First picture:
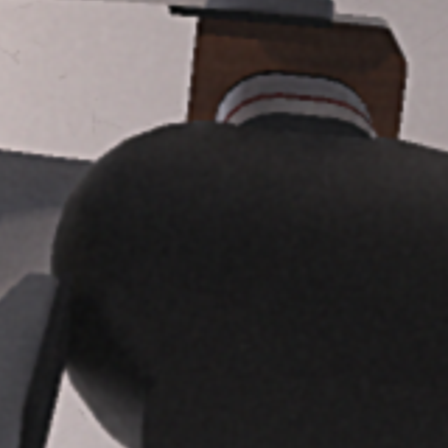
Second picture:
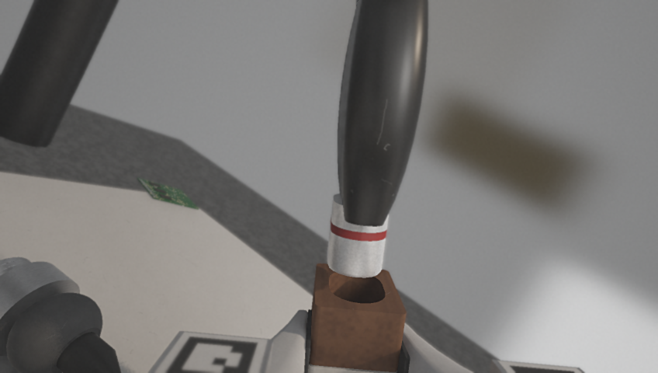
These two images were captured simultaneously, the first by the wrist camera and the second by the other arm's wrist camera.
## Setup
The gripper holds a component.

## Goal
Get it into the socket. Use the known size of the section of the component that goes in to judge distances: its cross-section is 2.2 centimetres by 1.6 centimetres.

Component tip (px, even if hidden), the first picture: (293, 130)
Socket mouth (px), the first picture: (293, 128)
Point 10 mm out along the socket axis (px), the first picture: (296, 150)
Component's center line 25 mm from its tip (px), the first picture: (303, 191)
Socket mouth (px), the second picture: (356, 285)
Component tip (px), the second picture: (353, 263)
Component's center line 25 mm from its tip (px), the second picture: (363, 181)
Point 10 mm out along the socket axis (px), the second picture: (360, 254)
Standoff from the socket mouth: 7.1 mm
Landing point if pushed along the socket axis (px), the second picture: (350, 285)
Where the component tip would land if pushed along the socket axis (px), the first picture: (291, 115)

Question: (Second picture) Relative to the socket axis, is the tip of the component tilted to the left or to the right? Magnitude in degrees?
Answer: 0°

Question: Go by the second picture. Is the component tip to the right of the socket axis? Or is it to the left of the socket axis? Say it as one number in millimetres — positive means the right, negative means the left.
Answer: -1.8

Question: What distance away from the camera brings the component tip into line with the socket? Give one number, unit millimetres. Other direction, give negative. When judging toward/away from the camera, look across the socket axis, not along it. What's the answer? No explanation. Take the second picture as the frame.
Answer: +0.7

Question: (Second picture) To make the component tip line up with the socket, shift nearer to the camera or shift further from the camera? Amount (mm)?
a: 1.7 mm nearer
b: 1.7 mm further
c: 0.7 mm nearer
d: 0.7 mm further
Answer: d
